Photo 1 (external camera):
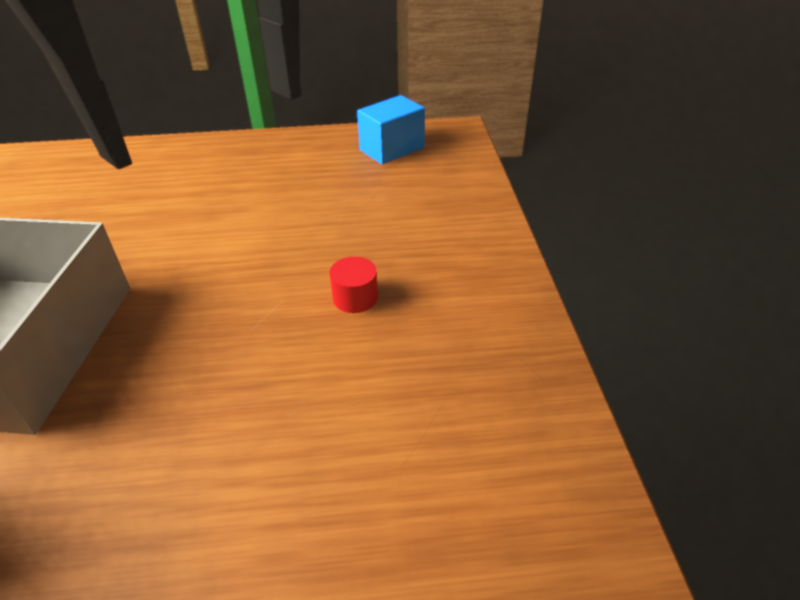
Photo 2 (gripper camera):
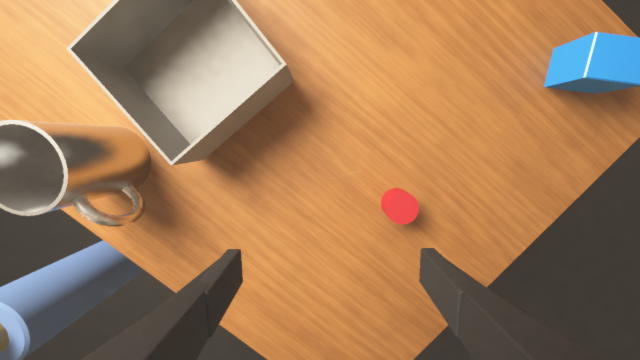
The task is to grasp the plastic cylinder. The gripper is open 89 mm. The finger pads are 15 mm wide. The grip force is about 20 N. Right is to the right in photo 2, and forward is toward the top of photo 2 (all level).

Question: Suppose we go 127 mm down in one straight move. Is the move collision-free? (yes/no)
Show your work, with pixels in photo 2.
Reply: Path of the gripper's tip: (330, 265) to (327, 204)
Height above the table: 162 mm to 35 mm
Nothing is in the way.
Answer: yes
